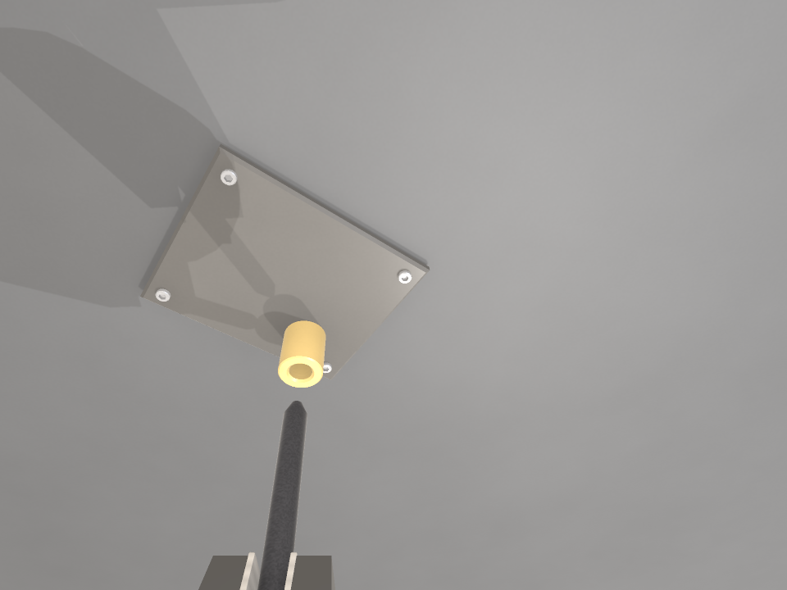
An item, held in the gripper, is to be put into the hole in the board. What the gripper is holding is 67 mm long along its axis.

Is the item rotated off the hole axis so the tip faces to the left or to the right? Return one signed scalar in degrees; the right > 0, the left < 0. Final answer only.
0
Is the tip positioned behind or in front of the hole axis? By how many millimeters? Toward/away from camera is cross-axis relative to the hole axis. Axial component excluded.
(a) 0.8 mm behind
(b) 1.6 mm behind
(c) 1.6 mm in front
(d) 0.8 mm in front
a
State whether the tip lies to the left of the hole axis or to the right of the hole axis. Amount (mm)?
0.1 mm right
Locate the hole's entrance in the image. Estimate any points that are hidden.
[300, 373]
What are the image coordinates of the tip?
[296, 404]
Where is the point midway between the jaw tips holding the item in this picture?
[278, 574]
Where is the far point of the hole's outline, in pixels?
[299, 381]
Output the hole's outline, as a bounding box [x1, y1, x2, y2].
[288, 365, 311, 381]
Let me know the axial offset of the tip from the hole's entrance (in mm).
11.5
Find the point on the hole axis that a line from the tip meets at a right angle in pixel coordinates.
[296, 402]
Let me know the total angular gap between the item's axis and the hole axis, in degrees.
0
